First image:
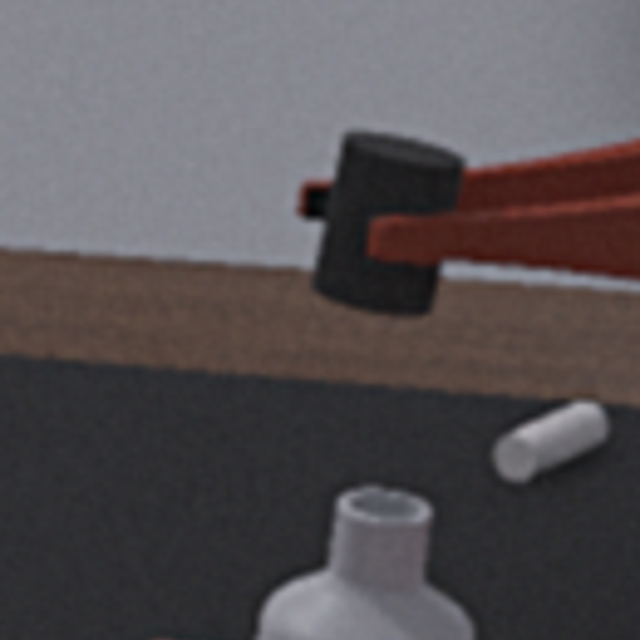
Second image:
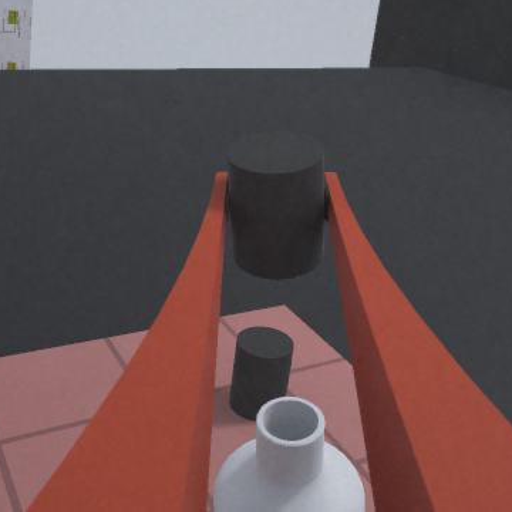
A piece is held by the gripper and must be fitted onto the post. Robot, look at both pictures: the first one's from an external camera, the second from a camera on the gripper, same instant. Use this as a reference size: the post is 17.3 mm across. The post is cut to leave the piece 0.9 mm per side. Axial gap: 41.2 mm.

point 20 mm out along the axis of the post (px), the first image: [399, 402]
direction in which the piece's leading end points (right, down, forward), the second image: [0.03, 0.91, 0.41]
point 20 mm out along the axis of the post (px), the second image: [291, 353]

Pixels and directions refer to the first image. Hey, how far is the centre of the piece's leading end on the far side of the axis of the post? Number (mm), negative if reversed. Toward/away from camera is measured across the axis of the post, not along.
-8.5

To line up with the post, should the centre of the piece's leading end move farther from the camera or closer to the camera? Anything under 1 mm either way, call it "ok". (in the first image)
farther
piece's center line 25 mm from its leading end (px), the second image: [275, 162]
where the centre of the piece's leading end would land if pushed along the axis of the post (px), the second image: [276, 389]
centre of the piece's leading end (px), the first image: [371, 298]
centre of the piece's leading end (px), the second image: [278, 253]
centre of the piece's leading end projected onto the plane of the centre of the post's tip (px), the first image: [341, 516]
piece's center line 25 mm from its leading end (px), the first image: [401, 164]
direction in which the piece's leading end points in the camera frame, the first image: [-0.23, 0.96, 0.16]
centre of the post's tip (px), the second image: [290, 419]
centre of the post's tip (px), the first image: [385, 505]

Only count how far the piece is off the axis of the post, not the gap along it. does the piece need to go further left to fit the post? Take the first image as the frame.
no

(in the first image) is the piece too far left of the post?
yes
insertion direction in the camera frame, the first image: [-0.15, 0.97, 0.18]

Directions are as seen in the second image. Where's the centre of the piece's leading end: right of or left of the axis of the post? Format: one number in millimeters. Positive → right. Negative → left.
-3.7

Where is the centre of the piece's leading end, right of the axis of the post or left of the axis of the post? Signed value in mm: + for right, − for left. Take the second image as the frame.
-3.7

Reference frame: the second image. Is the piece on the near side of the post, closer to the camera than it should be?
No

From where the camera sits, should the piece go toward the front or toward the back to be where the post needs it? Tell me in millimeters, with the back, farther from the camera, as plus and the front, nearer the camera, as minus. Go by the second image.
-10.8 mm
